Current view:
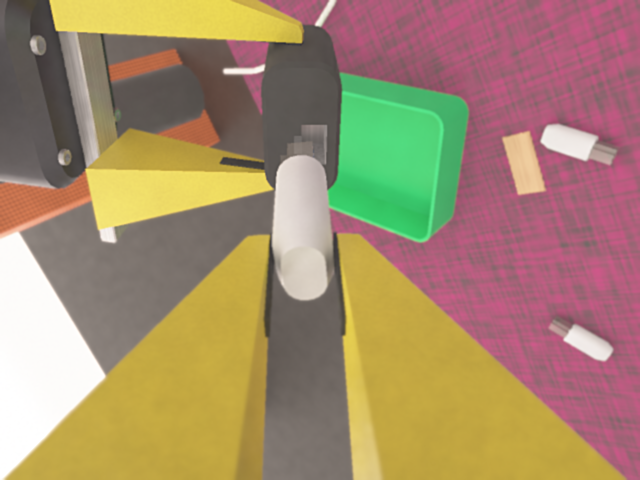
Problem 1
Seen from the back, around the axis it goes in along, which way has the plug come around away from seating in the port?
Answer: Counterclockwise
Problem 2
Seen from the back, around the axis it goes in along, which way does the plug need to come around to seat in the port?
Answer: Clockwise
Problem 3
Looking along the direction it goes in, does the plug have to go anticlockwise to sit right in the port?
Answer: No
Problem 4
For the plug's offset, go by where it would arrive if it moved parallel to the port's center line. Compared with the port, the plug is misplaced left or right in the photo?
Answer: Left
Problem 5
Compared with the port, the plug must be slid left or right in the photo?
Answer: Right
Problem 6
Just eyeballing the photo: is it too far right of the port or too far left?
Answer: It's too far left.
